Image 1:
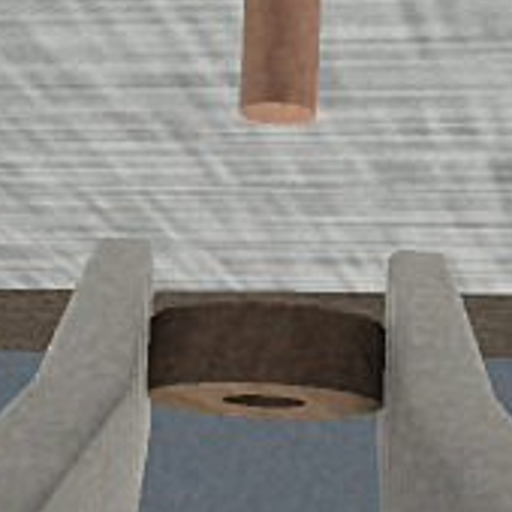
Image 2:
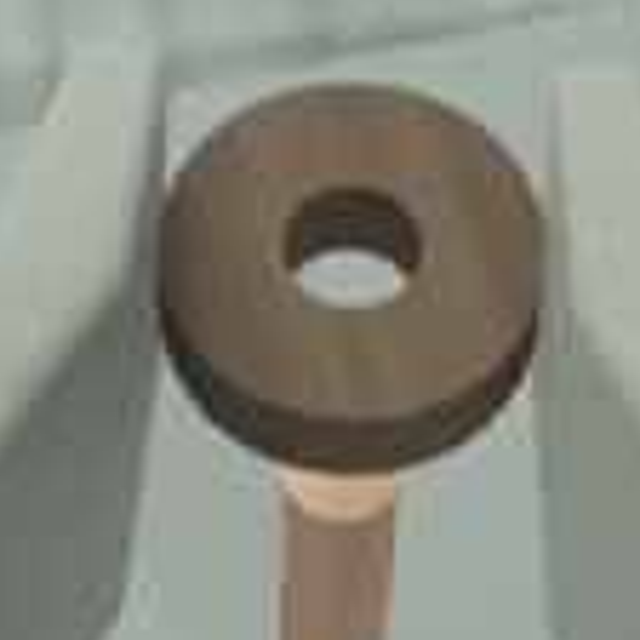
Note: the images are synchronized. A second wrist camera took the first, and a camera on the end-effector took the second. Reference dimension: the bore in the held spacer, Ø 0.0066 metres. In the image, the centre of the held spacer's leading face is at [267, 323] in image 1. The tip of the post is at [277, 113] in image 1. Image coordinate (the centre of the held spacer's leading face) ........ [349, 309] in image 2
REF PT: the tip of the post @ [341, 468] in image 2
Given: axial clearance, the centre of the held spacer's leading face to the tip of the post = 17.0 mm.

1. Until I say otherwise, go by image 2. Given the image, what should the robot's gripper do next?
It's lined up and straight, so guide it straight on.
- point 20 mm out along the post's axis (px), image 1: [265, 361]
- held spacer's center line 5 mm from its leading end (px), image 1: [264, 386]
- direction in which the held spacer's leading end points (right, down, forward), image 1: [0.05, -0.98, 0.18]
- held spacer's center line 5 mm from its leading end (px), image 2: [351, 257]
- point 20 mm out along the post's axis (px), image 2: [350, 279]
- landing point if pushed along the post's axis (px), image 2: [341, 467]
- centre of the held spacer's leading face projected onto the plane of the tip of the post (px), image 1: [277, 114]
